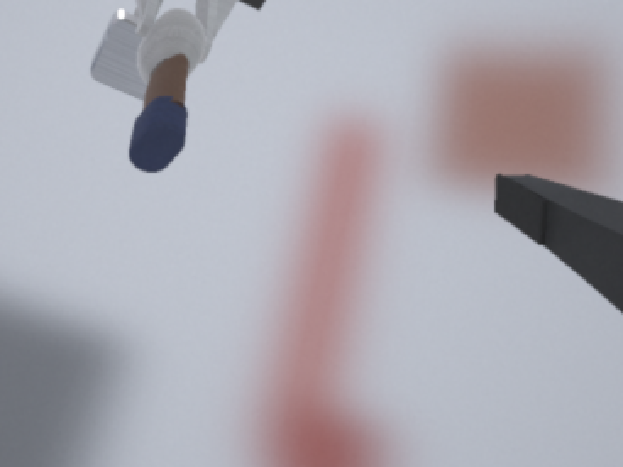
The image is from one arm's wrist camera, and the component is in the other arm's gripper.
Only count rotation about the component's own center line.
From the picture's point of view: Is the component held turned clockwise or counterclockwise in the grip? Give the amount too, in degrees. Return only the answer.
9° clockwise
